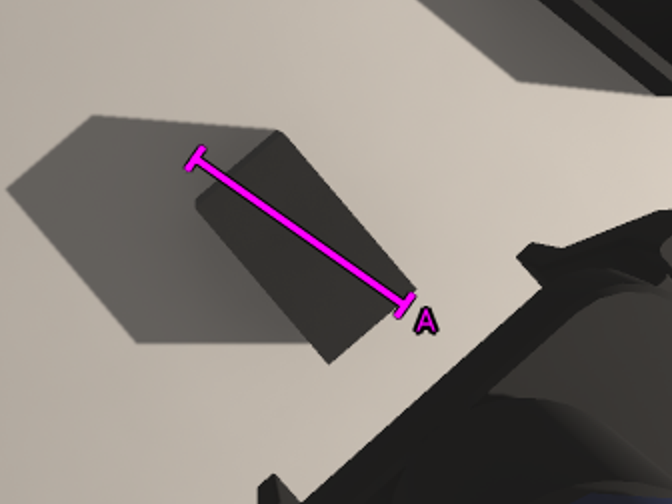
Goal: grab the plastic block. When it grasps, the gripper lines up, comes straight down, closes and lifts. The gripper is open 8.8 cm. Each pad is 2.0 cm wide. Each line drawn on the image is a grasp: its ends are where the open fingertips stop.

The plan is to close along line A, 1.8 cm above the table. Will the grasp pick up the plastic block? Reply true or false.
true
